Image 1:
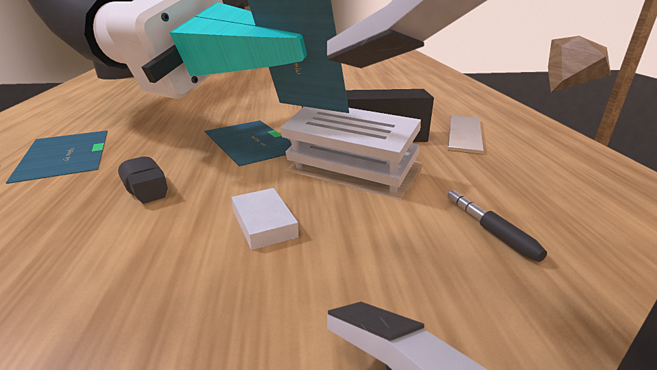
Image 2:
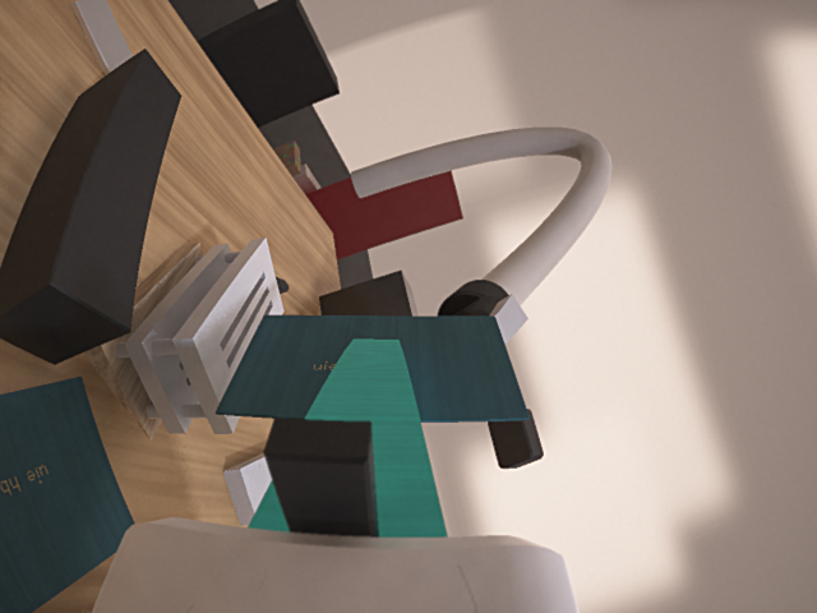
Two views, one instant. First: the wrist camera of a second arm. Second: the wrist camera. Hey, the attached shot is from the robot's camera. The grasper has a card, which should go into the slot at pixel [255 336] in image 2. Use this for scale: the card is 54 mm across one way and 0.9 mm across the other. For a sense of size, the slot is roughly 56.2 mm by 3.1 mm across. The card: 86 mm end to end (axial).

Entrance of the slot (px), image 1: (344, 130)
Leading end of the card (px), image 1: (312, 107)
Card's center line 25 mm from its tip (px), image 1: (304, 73)
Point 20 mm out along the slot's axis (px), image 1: (341, 101)
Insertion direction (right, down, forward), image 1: [0.11, 0.76, 0.64]
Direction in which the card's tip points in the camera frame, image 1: [0.18, 0.70, 0.69]
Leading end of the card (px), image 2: (242, 357)
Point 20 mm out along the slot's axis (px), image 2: (303, 332)
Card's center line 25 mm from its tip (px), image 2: (316, 359)
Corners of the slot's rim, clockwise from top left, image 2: (271, 299), (272, 305), (235, 385), (232, 377)
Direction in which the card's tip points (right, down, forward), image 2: [-1.00, -0.01, -0.01]
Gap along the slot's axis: 6.3 mm
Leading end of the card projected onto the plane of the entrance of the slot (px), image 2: (225, 358)
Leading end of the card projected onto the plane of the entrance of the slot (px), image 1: (314, 116)
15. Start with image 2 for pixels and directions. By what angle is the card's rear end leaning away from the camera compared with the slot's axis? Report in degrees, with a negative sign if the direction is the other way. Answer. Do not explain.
2
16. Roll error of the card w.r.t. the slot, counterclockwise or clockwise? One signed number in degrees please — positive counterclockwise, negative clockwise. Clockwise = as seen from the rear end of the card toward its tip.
0
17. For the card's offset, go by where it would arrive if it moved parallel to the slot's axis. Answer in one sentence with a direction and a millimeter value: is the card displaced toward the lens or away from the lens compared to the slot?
It is displaced 28.4 mm toward the lens.
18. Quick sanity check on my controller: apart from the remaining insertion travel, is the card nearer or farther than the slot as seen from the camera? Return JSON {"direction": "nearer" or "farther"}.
{"direction": "nearer"}
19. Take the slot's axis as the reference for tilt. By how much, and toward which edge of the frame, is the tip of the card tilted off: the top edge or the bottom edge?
6° toward the top edge
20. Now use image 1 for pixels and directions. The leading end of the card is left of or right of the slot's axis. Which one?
Left
